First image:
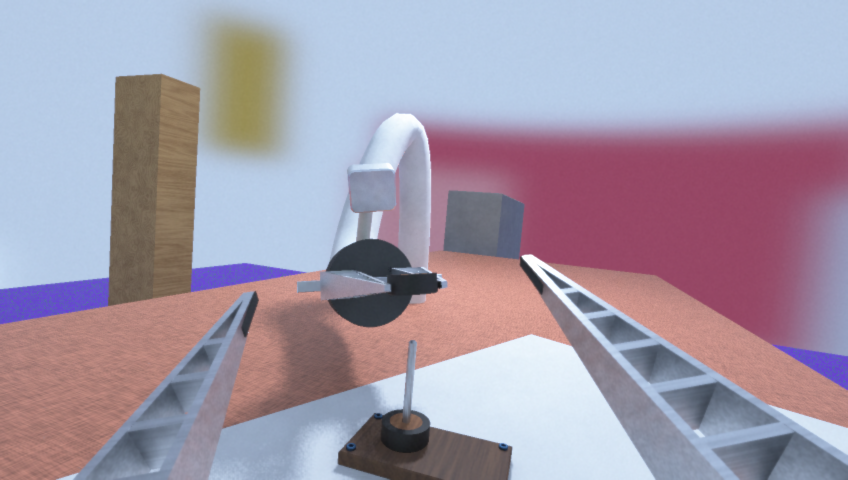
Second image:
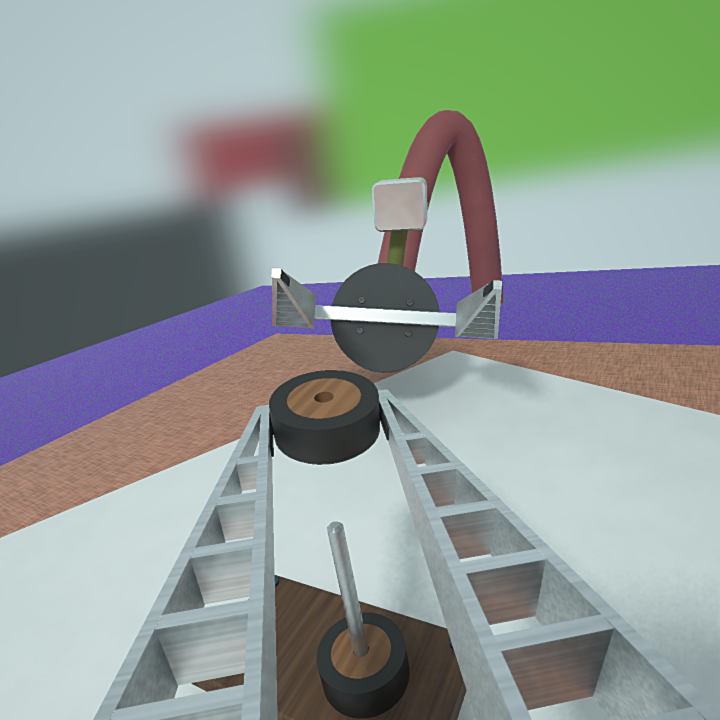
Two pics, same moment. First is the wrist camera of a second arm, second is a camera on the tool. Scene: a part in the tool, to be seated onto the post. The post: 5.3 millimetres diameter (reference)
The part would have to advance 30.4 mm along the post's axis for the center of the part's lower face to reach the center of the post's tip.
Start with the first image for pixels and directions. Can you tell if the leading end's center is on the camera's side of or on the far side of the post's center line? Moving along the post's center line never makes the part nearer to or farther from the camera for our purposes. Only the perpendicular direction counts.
camera's side

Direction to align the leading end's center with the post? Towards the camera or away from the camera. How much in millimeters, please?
3.5 mm away

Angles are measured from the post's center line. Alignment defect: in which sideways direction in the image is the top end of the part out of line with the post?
Left

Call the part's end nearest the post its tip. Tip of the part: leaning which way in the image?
Right

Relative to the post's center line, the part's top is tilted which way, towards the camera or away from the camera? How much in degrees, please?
8° away
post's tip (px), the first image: (412, 340)
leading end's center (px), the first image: (412, 293)
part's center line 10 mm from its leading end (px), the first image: (412, 277)
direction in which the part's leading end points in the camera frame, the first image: [0.05, 1.00, -0.07]
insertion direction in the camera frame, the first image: [-0.08, 0.99, 0.07]
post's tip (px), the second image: (334, 524)
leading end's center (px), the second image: (327, 431)
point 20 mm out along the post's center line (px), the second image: (322, 468)
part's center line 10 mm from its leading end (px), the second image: (324, 403)
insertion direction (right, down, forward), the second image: [0.16, 0.93, 0.33]
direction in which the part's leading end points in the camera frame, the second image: [0.05, 0.88, 0.47]
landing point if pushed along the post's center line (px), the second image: (344, 517)
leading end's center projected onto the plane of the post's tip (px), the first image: (408, 341)

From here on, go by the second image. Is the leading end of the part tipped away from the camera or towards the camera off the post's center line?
away

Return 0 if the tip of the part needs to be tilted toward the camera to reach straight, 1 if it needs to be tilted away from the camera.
0
